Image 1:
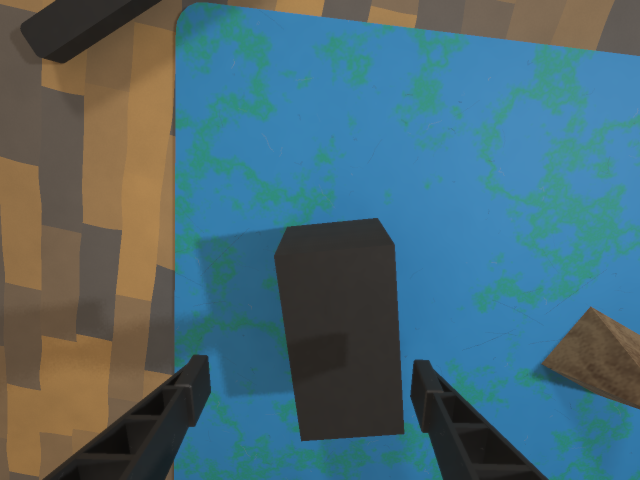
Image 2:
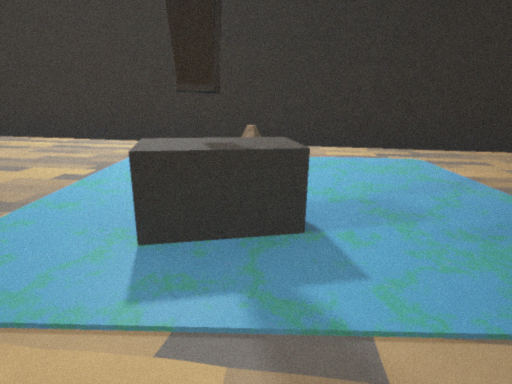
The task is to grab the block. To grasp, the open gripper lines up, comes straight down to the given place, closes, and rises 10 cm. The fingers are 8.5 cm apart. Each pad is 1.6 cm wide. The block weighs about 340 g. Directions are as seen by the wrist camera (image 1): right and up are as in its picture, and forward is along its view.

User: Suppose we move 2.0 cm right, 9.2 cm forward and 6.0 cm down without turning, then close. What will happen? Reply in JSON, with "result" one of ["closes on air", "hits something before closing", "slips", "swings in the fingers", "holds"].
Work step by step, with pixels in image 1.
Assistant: Open fingertips: (280, 411) and (405, 414)
Their height above the table: 2.0 cm
Way in: clear.
Between the pads: nothing. They close 0.7 cm to the side of it.
Answer: {"result": "closes on air"}
